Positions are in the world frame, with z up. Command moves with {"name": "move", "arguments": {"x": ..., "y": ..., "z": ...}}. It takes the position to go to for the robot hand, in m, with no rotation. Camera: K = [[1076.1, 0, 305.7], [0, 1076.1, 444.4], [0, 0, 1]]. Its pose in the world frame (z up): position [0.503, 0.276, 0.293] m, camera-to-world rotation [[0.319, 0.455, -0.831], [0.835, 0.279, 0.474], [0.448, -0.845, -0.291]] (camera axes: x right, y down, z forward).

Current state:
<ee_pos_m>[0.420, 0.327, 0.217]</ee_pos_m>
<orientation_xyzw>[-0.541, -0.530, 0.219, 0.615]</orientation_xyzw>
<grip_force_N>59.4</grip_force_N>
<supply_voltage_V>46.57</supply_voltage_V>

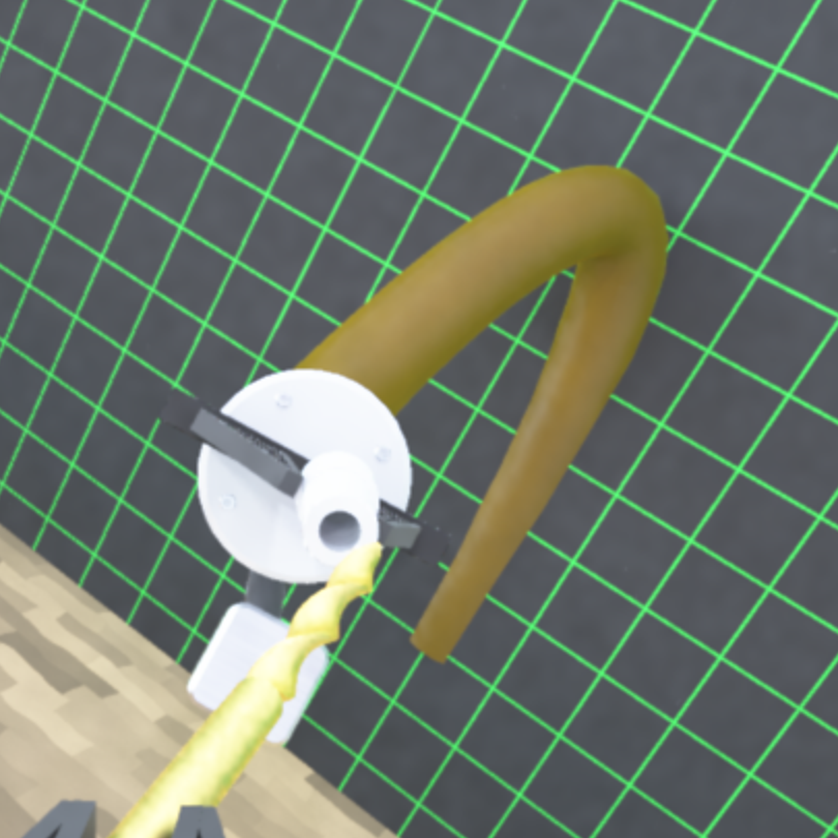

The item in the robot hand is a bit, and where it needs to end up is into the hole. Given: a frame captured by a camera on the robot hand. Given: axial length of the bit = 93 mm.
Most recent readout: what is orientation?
[-0.541, -0.530, 0.219, 0.615]

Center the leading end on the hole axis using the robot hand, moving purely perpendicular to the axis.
{"name": "move", "arguments": {"x": 0.417, "y": 0.321, "z": 0.218}}
